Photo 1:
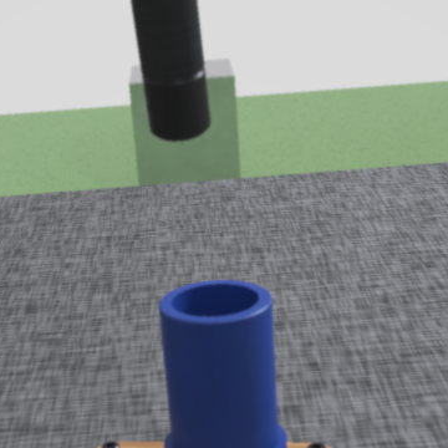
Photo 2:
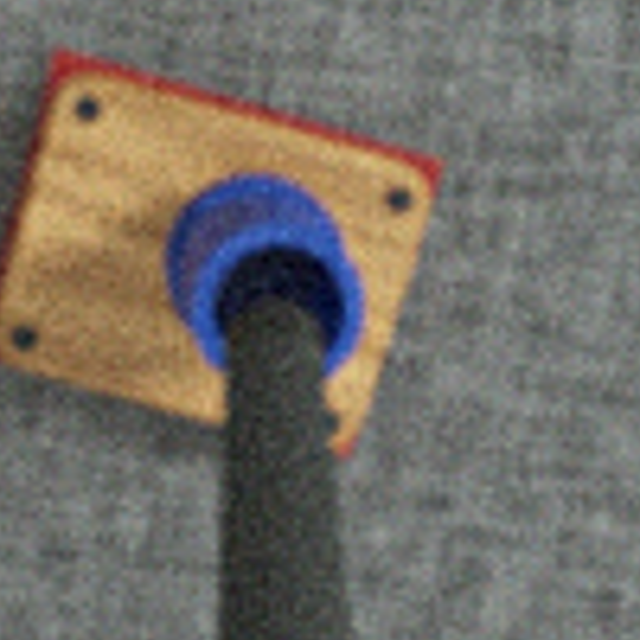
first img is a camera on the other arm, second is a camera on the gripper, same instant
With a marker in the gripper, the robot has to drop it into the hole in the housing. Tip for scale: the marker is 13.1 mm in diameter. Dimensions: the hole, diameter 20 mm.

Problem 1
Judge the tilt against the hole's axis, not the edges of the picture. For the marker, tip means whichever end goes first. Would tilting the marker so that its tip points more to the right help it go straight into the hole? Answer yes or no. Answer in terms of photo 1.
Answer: no
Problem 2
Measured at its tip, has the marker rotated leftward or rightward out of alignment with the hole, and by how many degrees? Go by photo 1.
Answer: Rightward, 3°
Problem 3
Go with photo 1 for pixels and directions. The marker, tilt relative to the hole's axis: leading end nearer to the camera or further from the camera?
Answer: Further
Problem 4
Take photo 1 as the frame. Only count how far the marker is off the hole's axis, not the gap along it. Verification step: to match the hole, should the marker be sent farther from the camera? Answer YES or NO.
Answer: NO
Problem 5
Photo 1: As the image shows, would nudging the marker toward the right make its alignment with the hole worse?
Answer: No
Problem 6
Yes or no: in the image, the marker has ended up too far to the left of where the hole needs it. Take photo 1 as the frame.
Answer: Yes
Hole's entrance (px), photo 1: (215, 299)
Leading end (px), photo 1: (181, 129)
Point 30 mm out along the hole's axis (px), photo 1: (205, 170)
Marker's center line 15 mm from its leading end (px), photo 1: (172, 61)
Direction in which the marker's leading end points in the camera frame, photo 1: [0.10, 0.79, 0.61]
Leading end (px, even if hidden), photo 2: (272, 346)
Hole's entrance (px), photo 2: (278, 310)
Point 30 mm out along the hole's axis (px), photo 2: (299, 349)
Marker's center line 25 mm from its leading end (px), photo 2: (276, 426)
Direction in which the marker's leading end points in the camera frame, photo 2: [0.02, -0.45, 0.89]
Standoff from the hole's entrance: 38.7 mm
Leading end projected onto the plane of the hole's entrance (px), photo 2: (248, 296)
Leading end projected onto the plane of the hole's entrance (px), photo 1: (194, 298)
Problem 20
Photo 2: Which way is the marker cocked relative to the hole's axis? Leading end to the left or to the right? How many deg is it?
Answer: 4 deg right
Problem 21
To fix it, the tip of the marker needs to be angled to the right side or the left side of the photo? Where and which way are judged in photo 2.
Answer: It needs to be angled to the left side.
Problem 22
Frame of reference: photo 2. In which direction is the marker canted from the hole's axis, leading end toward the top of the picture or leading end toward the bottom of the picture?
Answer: Up
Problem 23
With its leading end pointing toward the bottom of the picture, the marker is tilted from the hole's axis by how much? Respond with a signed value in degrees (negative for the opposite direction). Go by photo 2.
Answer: -11
